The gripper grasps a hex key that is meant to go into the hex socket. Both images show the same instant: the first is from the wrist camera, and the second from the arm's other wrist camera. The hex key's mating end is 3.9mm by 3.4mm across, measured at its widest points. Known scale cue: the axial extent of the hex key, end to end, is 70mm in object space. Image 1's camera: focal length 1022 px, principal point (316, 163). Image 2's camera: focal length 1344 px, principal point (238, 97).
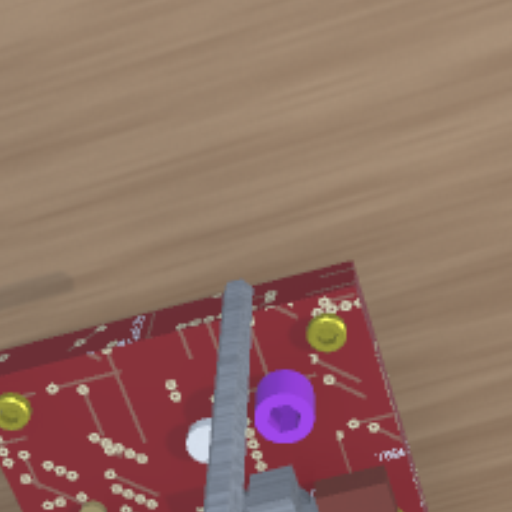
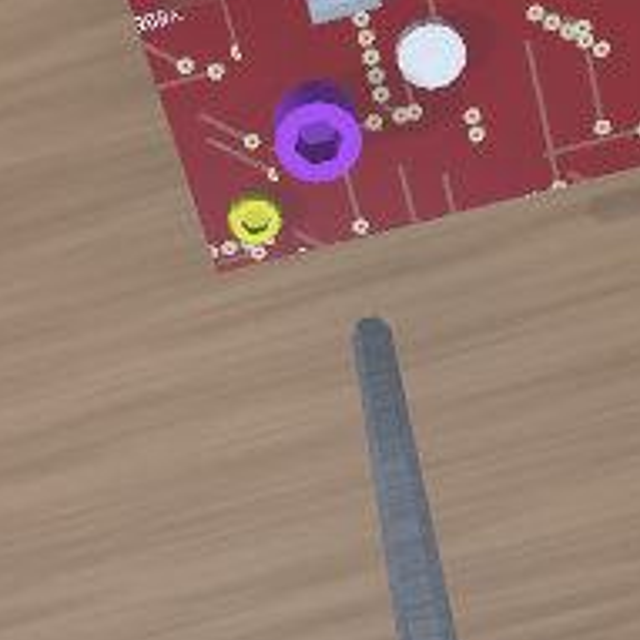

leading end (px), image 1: (238, 290)
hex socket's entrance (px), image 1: (284, 418)
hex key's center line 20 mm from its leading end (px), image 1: (231, 393)
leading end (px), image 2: (371, 332)
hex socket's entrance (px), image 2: (318, 142)
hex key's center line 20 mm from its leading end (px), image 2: (390, 437)
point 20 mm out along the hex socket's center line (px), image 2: (334, 242)
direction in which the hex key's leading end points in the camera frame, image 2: [0.01, -0.28, 0.96]
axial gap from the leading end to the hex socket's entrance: 0.8 mm
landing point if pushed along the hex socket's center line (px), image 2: (370, 328)
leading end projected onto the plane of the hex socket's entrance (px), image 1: (238, 287)
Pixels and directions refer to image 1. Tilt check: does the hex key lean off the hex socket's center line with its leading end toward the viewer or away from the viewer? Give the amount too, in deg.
5 degrees toward
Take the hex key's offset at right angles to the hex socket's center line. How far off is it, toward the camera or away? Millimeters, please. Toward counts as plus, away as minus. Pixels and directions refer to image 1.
+19.6 mm
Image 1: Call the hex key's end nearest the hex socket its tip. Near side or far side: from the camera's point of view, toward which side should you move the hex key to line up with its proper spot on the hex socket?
Far side
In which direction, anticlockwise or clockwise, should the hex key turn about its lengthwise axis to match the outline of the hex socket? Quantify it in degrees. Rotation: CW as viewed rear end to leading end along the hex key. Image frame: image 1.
2 degrees anticlockwise
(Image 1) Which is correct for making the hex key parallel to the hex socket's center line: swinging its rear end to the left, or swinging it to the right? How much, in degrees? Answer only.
2 degrees left
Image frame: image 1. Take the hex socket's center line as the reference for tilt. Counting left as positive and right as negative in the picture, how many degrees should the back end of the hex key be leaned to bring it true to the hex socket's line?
2°
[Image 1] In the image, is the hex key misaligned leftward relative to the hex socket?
Yes
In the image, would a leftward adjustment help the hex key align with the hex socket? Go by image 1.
No
